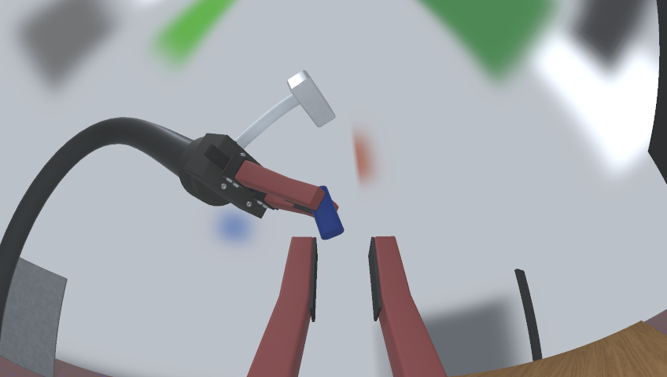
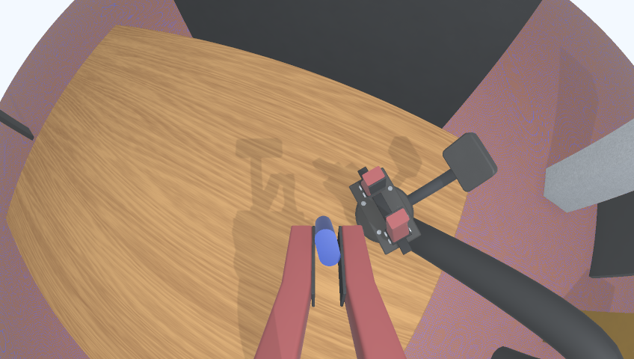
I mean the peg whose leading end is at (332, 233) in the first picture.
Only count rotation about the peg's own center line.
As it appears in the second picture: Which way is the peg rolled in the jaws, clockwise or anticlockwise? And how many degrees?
14° anticlockwise

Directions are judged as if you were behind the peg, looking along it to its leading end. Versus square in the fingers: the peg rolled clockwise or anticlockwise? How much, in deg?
14° anticlockwise

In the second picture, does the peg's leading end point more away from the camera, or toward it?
away
